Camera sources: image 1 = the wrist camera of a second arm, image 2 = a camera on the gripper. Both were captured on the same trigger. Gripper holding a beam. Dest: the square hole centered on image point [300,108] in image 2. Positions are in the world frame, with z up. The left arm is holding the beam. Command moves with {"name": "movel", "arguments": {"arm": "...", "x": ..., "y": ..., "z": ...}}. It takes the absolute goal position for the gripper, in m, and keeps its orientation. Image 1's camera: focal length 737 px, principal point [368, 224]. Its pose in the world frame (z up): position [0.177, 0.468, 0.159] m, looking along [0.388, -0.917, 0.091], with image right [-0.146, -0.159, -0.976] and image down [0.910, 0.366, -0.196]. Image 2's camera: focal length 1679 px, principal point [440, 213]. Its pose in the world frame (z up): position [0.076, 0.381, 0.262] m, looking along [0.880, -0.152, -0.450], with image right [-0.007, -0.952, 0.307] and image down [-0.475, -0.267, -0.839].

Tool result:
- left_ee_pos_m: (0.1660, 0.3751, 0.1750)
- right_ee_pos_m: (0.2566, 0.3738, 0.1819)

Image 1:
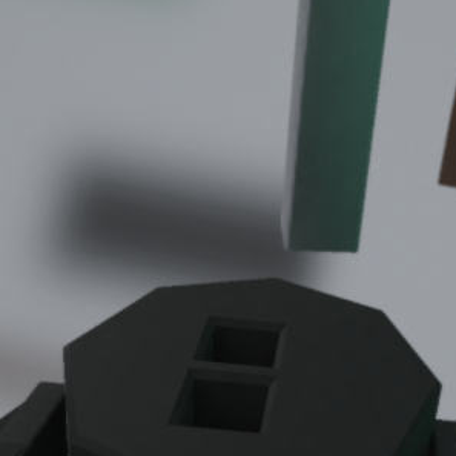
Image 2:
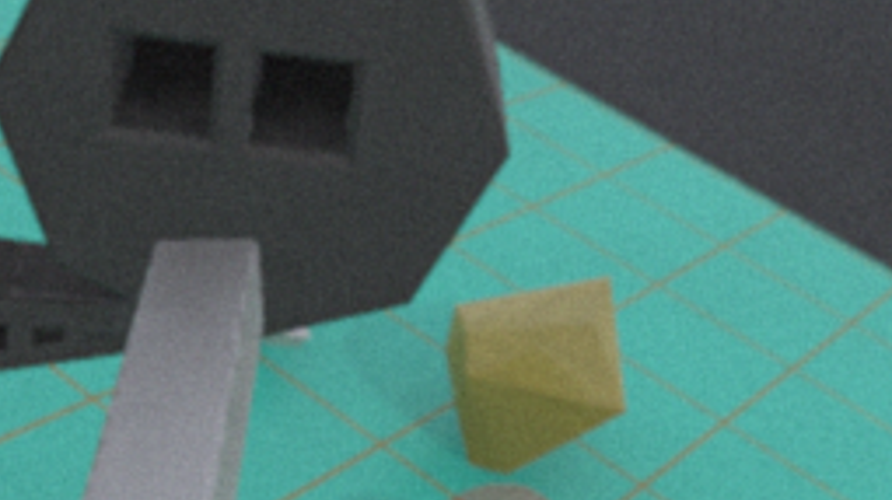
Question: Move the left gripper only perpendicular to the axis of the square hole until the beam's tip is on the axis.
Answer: {"name": "movel", "arguments": {"arm": "left", "x": 0.1663, "y": 0.3703, "z": 0.1863}}

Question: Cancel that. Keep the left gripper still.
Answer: {"name": "movel", "arguments": {"arm": "left", "x": 0.1660, "y": 0.3751, "z": 0.1750}}
